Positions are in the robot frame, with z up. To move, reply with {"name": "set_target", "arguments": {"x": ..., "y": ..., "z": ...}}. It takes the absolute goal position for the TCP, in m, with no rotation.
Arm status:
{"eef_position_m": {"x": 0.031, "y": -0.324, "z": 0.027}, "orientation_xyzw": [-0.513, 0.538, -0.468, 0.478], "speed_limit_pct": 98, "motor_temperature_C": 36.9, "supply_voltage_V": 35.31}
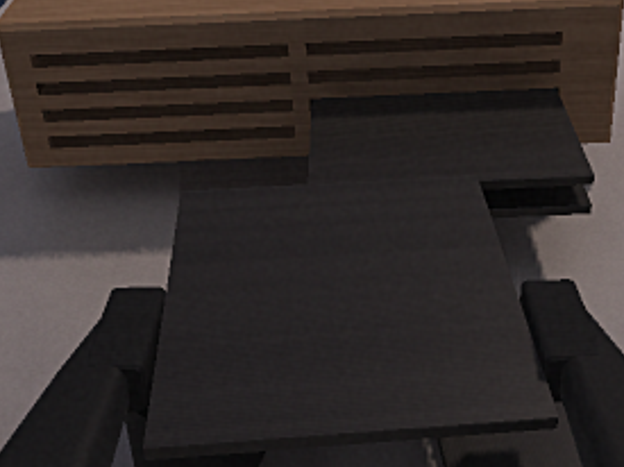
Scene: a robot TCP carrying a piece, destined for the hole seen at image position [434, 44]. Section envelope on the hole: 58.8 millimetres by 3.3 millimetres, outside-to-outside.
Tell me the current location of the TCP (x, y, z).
{"x": 0.031, "y": -0.324, "z": 0.027}

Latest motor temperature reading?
36.9 C
